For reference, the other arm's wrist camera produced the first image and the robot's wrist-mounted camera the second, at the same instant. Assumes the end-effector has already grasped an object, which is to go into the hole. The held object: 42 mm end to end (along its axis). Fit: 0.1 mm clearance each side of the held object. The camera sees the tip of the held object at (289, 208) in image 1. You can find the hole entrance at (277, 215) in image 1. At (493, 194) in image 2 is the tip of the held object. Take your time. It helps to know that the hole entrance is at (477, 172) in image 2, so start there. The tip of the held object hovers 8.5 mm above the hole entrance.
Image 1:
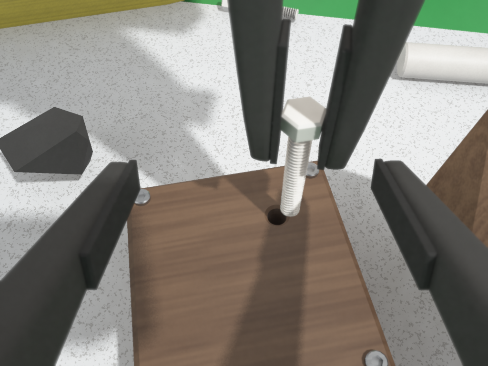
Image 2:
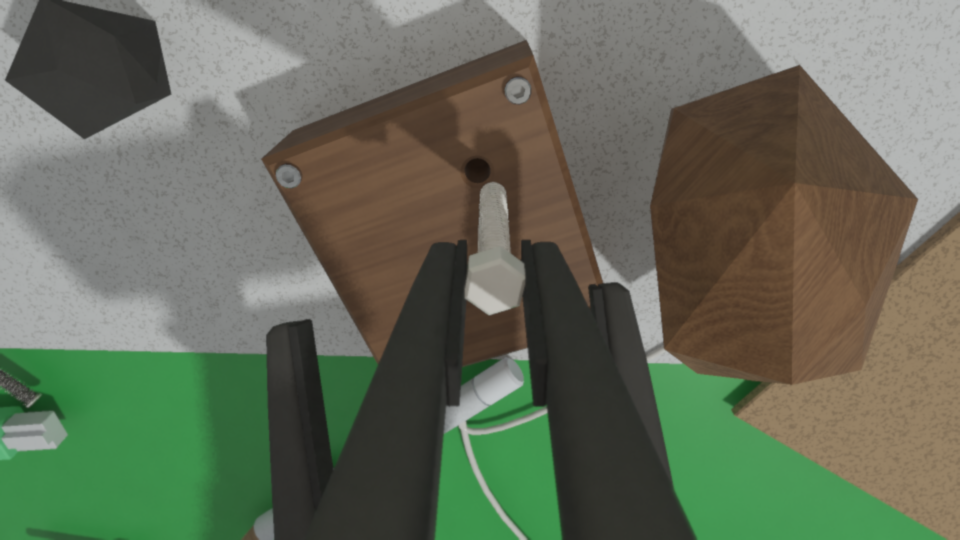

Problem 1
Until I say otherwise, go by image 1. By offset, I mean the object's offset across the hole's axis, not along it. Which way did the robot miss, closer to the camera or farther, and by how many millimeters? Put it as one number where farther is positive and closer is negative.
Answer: -2.2 mm
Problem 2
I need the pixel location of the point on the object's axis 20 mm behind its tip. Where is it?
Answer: (295, 168)
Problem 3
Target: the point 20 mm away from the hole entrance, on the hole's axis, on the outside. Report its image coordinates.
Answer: (280, 178)
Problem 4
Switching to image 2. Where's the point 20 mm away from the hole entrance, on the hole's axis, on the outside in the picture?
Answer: (475, 204)
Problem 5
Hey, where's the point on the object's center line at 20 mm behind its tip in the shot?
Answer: (493, 231)
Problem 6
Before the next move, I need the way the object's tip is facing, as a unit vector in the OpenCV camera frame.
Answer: [0.01, -0.48, 0.88]
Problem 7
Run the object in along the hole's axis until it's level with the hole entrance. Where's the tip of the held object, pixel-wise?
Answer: (492, 181)
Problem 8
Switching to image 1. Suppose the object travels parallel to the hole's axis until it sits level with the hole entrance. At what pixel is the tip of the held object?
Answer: (287, 222)
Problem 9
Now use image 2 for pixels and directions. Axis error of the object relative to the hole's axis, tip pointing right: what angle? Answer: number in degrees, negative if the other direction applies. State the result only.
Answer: 0
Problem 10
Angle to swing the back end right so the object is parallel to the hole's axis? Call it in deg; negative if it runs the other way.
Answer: 0
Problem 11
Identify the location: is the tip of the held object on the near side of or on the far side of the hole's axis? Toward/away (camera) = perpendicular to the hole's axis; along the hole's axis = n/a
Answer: Far side
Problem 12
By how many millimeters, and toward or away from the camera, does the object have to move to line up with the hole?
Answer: 2.2 mm toward the camera.
